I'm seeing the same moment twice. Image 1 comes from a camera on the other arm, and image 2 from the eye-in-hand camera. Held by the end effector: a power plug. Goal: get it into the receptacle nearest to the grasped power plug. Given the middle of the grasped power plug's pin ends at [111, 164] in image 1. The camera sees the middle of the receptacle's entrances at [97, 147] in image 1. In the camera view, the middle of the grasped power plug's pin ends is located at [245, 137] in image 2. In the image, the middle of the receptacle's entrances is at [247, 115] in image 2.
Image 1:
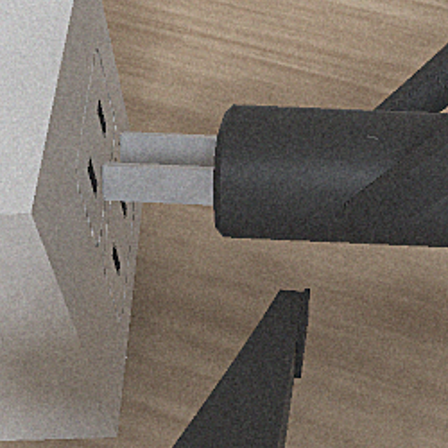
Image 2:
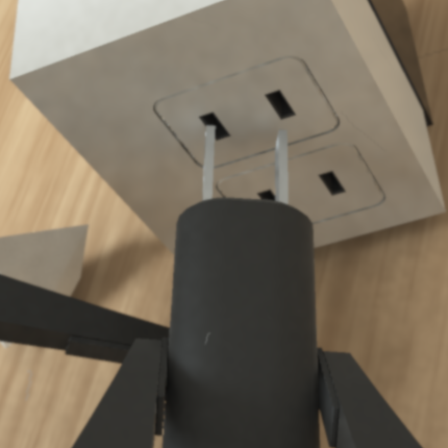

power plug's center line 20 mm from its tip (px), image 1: [227, 169]
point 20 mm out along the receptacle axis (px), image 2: [255, 208]
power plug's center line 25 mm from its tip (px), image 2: [243, 259]
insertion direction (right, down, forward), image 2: [-0.01, -0.76, 0.66]
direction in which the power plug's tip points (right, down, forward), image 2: [0.07, -0.78, 0.63]
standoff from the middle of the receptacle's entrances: 2.2 mm
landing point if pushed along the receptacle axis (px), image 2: [244, 127]
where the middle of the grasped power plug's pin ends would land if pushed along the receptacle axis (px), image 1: [98, 164]
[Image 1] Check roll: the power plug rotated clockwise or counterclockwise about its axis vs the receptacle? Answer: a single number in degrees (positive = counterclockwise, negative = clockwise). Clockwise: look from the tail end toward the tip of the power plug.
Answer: -28
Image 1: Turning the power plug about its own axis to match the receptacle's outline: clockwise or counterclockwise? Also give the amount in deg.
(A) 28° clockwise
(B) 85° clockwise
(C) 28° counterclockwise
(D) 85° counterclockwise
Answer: C
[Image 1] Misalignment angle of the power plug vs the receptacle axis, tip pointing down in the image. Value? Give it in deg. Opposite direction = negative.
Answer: -4
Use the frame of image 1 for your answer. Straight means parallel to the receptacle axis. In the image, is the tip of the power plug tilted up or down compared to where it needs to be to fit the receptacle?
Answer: up
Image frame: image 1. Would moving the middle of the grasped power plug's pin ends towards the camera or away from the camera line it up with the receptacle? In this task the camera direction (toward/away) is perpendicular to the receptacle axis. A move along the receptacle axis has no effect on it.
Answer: towards
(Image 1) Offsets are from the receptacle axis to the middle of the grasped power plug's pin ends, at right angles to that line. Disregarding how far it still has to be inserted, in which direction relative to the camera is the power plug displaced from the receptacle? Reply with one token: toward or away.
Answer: away
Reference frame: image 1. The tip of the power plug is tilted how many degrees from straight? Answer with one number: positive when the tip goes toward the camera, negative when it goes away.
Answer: -3°
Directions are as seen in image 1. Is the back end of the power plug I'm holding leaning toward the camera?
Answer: Yes.
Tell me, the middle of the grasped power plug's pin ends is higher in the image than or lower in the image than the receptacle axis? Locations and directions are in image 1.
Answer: lower
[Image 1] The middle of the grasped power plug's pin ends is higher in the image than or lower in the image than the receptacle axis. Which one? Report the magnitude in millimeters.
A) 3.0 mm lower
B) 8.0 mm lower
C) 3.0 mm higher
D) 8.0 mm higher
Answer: A
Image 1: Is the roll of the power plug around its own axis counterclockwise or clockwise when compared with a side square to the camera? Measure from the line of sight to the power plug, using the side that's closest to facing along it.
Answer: counterclockwise
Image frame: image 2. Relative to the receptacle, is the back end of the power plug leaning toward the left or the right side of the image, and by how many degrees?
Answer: Toward the left side, 4 degrees
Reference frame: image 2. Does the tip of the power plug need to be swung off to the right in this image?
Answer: No.
